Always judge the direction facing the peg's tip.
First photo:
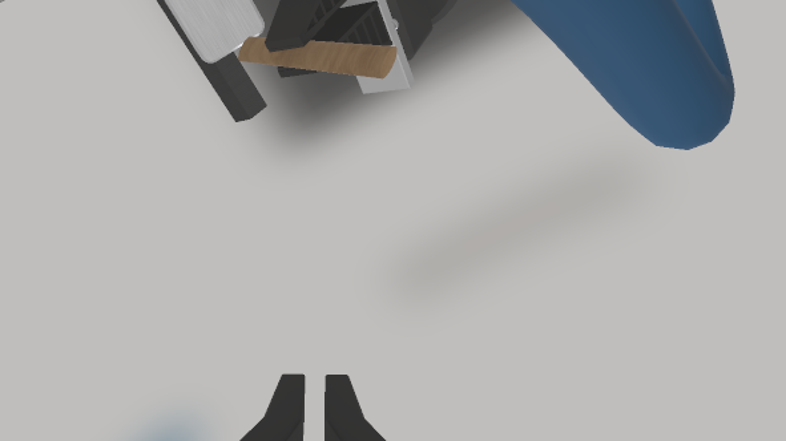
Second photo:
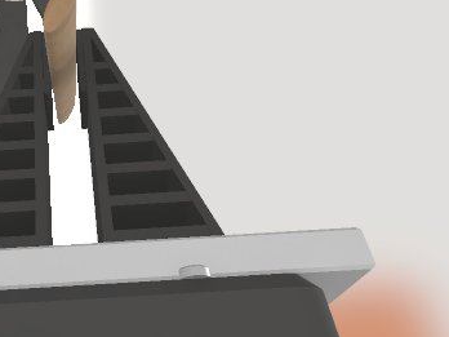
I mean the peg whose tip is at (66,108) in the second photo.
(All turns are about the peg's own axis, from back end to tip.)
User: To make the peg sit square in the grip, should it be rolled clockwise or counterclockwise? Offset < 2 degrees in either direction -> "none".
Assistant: Clockwise
